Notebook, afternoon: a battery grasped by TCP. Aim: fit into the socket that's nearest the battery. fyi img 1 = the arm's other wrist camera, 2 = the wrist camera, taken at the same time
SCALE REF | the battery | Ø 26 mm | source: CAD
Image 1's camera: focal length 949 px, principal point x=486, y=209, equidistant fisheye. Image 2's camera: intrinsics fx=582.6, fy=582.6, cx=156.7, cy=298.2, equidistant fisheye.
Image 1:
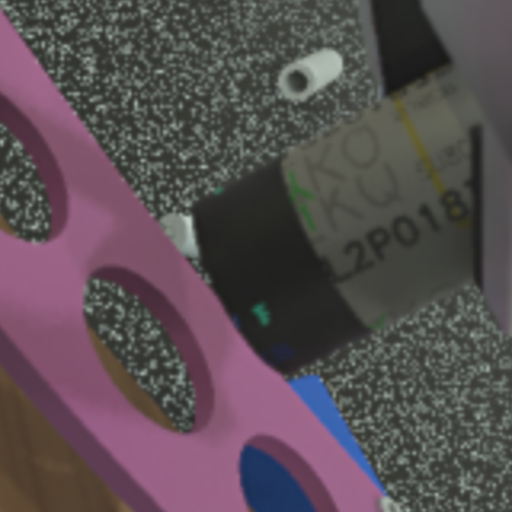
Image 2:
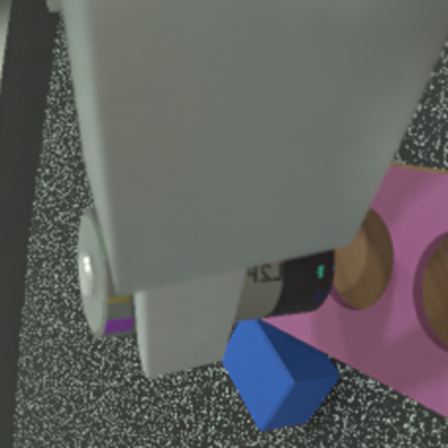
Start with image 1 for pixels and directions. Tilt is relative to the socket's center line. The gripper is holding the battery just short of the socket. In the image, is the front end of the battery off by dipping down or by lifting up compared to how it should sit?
up
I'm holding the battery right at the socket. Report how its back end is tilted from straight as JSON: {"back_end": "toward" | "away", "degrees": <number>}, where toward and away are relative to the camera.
{"back_end": "away", "degrees": 7}
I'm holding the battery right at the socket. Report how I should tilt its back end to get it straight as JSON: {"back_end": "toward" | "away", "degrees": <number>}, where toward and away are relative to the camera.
{"back_end": "toward", "degrees": 7}
